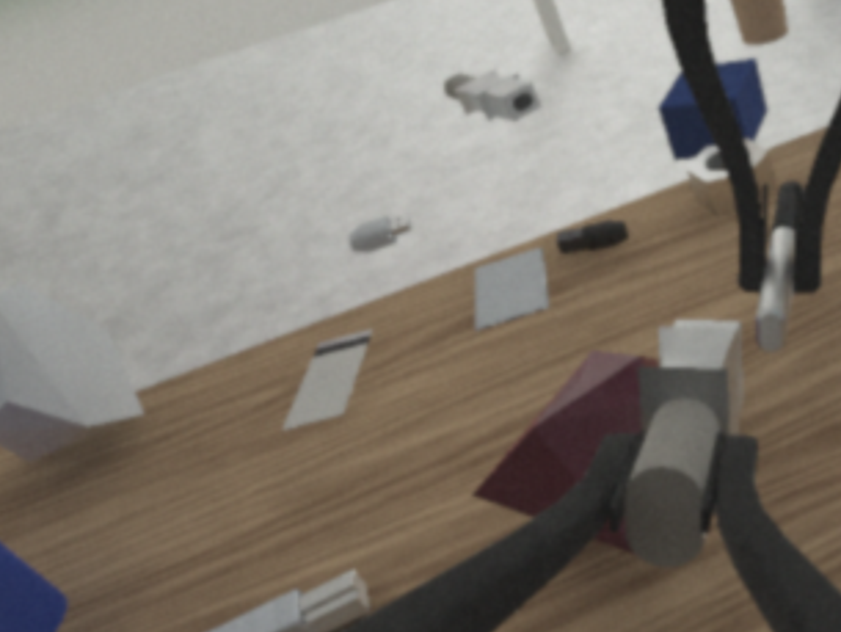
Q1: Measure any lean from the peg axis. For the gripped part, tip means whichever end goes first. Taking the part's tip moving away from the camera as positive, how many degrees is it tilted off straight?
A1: 10°
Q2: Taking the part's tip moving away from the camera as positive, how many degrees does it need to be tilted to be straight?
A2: -10°
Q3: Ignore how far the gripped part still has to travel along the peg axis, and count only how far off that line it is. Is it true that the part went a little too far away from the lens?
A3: Yes
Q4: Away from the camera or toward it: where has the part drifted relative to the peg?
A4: Away from it
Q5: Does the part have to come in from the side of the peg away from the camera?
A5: Yes
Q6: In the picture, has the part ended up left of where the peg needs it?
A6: Yes
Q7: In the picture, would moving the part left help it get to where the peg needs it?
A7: No
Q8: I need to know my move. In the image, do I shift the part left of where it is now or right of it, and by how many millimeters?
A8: Right of it, 13.1 mm
